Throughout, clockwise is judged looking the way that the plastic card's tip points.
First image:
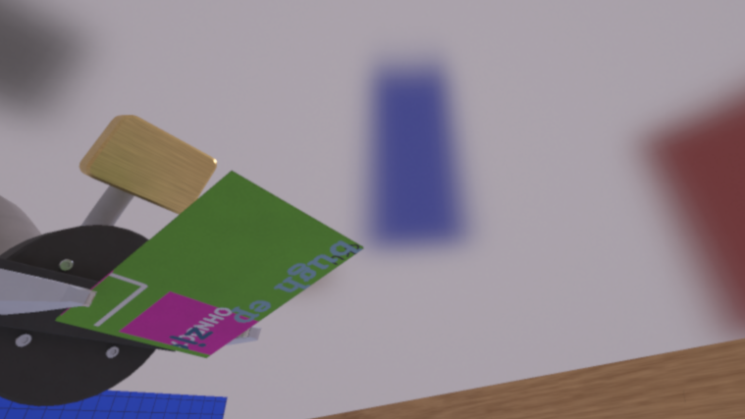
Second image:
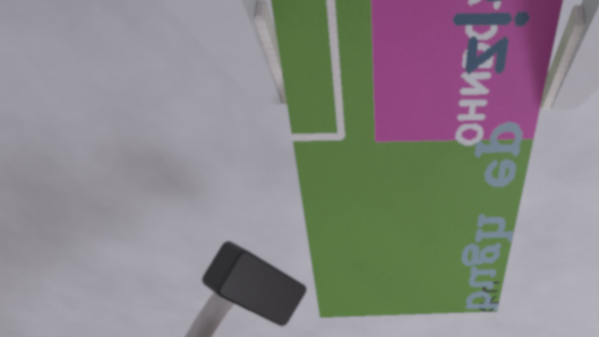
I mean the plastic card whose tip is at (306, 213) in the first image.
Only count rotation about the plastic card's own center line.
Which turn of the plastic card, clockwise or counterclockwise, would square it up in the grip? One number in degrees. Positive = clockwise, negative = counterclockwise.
5

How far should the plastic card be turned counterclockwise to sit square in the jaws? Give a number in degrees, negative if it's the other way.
-5

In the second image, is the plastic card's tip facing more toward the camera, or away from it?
away
